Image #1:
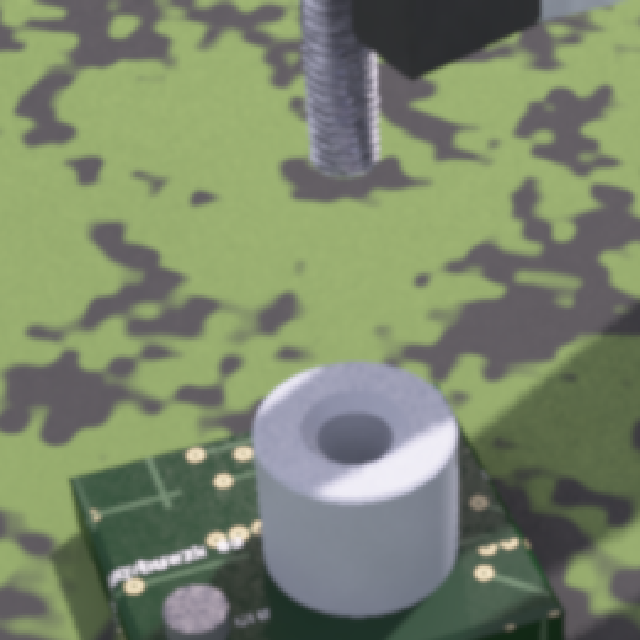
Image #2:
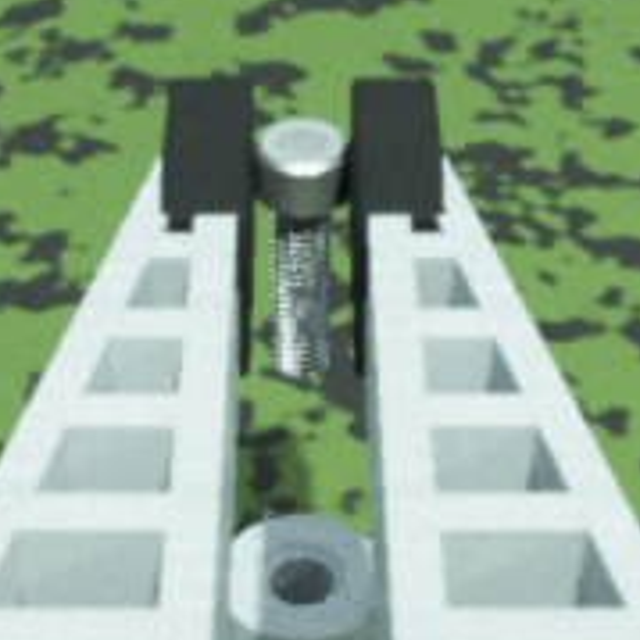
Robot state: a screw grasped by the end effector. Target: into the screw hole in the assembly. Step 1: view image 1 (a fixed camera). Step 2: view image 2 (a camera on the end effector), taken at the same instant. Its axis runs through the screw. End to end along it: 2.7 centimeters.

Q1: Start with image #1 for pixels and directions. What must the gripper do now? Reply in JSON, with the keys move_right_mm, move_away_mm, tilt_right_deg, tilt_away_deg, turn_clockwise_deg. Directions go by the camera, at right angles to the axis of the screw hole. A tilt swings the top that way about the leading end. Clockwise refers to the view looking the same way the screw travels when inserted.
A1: {"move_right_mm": -0.4, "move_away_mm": -0.2, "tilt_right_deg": 0, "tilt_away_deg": 0, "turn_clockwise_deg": 0}
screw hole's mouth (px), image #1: [354, 427]
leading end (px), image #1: [345, 158]
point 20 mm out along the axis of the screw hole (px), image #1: [345, 262]
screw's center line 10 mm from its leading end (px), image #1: [339, 57]
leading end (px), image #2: [301, 361]
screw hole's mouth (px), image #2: [302, 573]
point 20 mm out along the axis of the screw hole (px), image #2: [302, 438]
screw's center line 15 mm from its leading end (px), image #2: [301, 243]
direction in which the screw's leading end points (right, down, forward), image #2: [0.00, 0.85, 0.53]
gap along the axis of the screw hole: 31.0 mm
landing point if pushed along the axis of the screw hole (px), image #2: [301, 576]
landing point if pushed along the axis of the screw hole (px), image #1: [359, 426]
